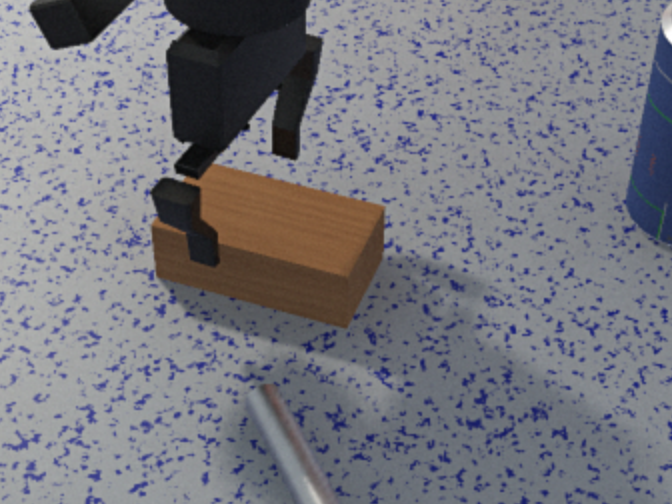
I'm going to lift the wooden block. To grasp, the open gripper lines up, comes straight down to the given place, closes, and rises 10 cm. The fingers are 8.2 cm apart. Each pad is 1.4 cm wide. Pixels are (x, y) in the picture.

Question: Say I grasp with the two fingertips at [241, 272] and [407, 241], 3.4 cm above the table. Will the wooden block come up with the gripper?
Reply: No
